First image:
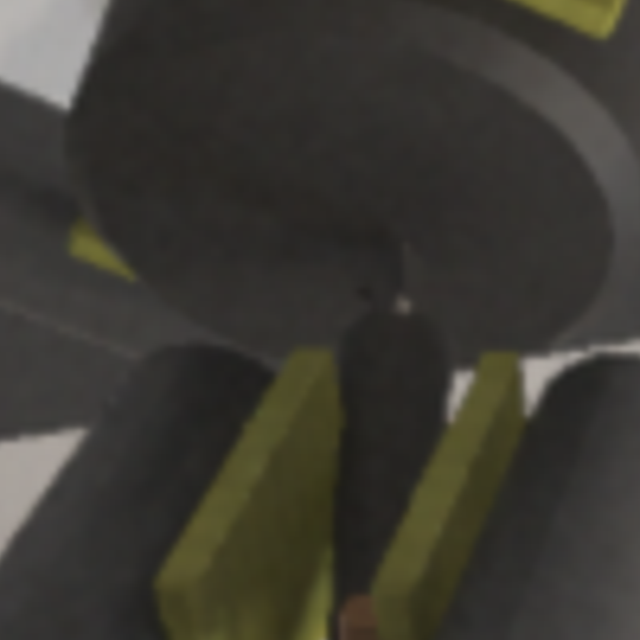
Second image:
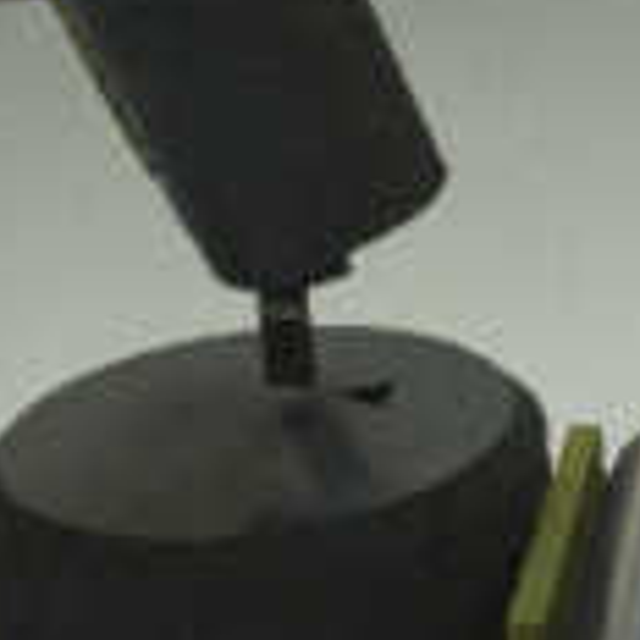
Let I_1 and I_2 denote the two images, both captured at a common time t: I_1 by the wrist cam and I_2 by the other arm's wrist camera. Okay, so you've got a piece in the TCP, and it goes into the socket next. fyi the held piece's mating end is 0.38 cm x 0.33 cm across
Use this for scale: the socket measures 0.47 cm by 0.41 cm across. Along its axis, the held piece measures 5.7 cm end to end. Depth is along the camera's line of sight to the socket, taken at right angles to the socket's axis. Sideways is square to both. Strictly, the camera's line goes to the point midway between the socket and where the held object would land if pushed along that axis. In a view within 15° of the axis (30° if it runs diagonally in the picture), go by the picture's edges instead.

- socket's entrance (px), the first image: [390, 293]
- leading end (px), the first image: [404, 262]
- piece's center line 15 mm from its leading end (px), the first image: [390, 448]
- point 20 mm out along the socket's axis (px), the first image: [332, 538]
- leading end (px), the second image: [300, 382]
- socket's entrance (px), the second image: [369, 393]
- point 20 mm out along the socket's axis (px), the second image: [340, 109]
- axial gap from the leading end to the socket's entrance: 1 mm
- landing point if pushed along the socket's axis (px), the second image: [301, 396]
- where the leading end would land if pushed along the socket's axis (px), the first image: [407, 251]
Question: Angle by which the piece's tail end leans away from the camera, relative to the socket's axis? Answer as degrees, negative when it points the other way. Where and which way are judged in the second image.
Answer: +6
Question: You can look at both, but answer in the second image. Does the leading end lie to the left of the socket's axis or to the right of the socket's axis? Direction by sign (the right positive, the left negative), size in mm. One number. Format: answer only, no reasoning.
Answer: -4
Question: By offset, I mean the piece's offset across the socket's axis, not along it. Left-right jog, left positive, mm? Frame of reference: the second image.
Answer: -4 mm
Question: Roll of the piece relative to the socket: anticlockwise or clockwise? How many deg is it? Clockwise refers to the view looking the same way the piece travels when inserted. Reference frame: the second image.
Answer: anticlockwise, 17°
